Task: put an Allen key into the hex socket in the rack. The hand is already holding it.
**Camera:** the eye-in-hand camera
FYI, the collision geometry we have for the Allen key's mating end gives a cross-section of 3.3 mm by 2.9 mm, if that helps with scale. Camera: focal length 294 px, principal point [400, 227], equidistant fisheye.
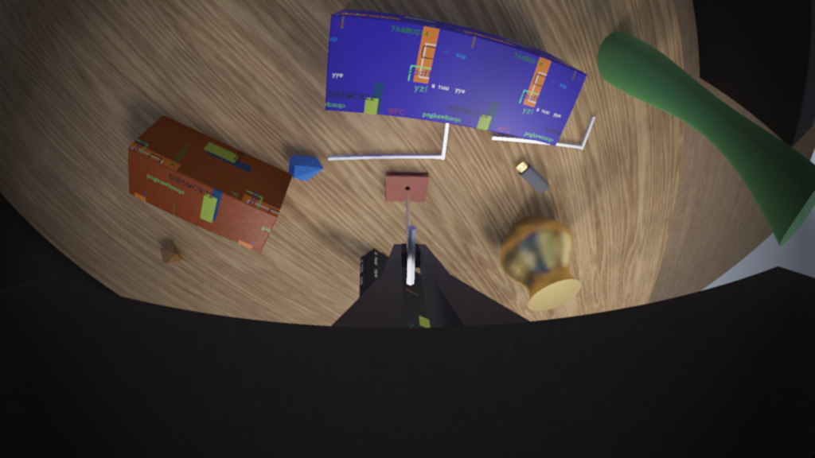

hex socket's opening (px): [407, 188]
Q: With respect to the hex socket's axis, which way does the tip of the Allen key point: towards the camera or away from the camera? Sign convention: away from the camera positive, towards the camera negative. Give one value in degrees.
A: 12
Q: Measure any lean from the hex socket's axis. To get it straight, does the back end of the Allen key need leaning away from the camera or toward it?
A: Away from the camera
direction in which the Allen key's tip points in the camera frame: [0.00, -0.55, 0.83]
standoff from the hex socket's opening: 16 mm
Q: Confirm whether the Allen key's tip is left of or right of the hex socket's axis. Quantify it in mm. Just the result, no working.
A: 1 mm left
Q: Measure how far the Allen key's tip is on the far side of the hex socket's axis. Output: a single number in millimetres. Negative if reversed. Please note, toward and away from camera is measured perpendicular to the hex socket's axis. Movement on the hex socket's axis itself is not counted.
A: -6
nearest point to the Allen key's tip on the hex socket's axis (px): [409, 203]
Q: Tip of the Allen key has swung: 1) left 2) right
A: 2
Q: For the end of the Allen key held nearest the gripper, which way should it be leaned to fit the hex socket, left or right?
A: right
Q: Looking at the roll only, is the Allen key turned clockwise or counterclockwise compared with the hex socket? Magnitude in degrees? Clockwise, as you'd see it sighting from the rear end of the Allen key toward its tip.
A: Hard to tell from this view: somewhere between 33 degrees clockwise and 29 degrees counterclockwise. I'd look again from closer, or from another side.
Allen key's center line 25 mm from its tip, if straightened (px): [410, 224]
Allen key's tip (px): [407, 197]
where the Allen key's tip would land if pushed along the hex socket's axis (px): [405, 182]
